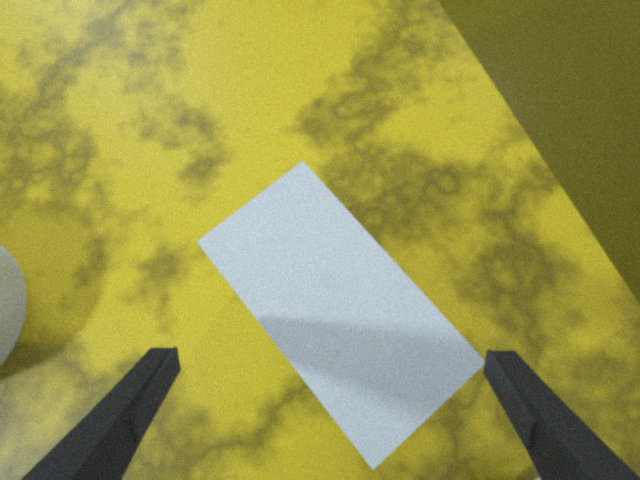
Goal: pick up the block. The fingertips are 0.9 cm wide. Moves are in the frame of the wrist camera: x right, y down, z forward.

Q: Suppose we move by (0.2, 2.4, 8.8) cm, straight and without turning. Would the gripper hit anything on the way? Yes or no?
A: Yes
